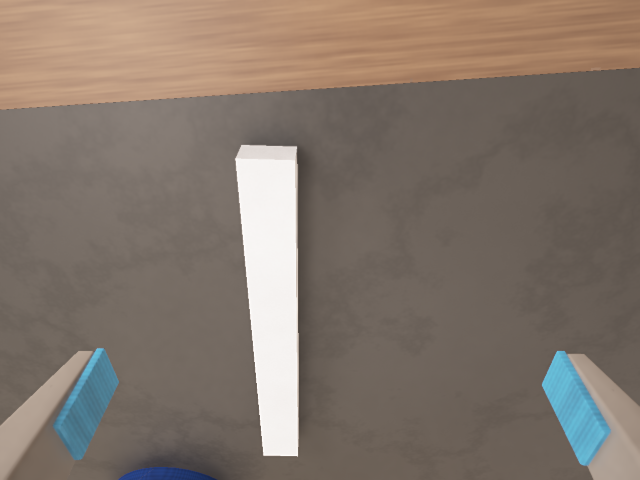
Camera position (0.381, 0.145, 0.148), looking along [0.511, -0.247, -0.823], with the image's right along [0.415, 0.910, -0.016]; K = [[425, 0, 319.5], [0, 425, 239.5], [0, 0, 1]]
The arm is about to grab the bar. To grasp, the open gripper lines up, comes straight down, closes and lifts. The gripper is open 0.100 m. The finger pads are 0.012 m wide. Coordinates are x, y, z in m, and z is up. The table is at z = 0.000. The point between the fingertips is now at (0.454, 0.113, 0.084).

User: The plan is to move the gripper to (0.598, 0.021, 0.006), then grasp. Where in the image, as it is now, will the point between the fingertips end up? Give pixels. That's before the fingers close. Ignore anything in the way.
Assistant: (285, 443)

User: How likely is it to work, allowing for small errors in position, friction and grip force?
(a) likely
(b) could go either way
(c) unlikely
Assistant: a

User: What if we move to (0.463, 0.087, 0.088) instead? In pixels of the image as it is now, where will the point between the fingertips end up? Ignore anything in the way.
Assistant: (249, 427)

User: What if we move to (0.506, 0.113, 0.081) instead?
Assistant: (399, 464)
